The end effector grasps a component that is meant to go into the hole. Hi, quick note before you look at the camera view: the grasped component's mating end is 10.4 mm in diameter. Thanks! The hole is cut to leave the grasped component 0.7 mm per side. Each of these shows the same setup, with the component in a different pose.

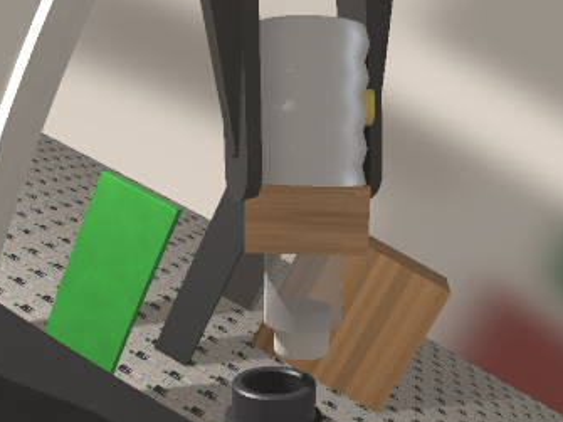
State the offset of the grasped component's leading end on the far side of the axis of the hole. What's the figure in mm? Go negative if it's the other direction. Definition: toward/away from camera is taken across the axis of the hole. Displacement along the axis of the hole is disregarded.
+1.8
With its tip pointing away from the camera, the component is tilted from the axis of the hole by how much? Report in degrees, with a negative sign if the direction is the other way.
0
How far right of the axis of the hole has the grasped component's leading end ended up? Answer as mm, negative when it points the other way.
+5.0

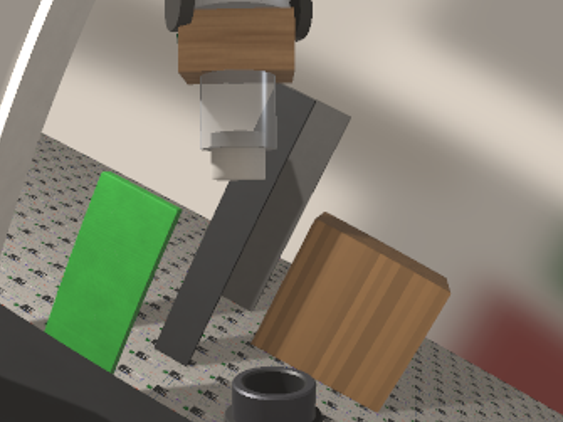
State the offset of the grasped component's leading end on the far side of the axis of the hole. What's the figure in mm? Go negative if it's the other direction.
+9.0
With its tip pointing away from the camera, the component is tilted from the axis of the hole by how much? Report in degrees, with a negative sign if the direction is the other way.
-5
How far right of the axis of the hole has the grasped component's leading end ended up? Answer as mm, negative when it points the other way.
-7.2

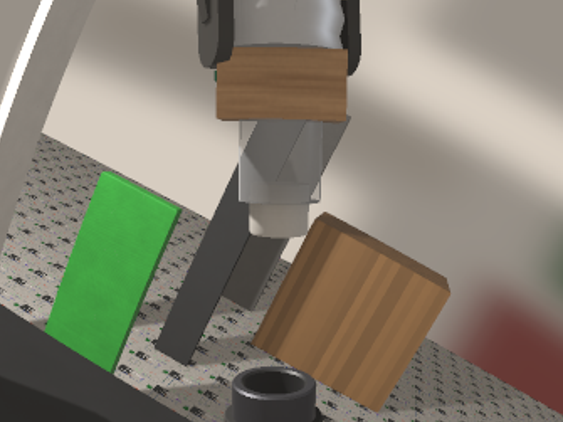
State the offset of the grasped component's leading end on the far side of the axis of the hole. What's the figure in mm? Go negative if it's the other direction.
-0.5
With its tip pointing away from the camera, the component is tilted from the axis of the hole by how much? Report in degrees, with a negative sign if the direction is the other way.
0
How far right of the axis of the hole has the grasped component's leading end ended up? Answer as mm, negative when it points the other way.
+0.3

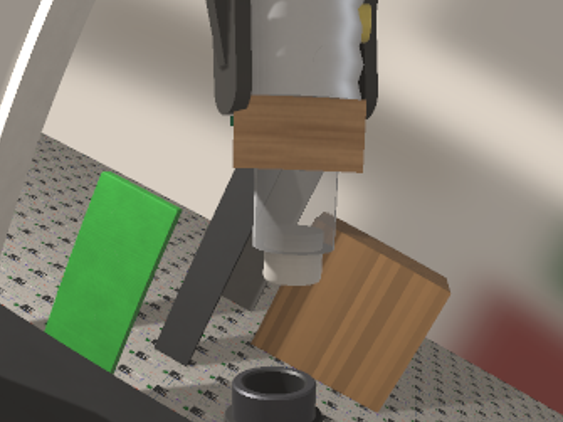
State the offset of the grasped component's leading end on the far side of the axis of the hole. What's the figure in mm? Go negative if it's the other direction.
-0.9
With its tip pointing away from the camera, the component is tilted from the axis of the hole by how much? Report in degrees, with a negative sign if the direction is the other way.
+2
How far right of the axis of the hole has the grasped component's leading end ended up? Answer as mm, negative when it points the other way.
+2.8

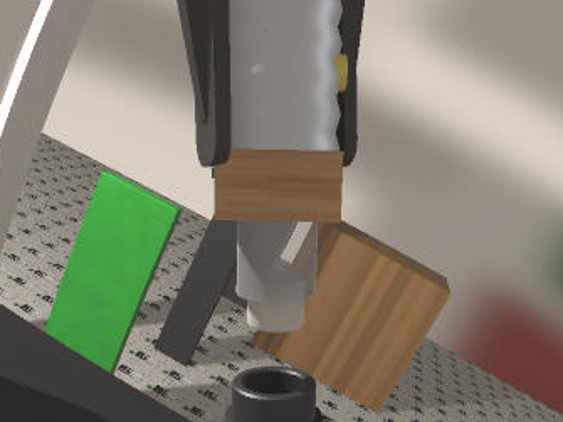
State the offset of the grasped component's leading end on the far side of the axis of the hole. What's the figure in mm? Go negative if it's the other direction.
0.0
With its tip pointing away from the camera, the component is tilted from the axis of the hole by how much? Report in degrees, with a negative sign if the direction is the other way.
0
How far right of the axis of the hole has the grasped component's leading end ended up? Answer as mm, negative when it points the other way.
0.0

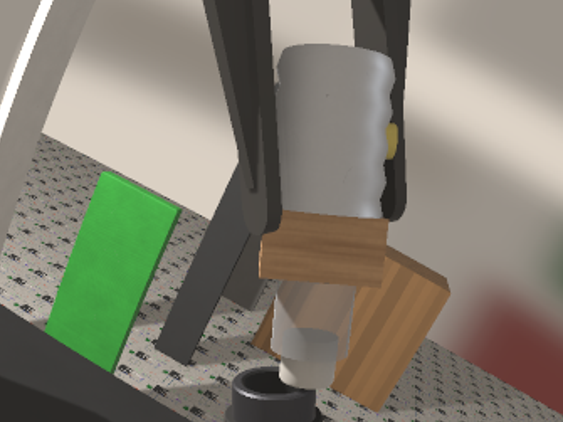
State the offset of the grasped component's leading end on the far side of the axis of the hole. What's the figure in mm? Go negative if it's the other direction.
-0.5
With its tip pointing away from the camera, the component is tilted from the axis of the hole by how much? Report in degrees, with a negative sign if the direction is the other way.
-3
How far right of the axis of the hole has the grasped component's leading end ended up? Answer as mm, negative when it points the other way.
+6.0
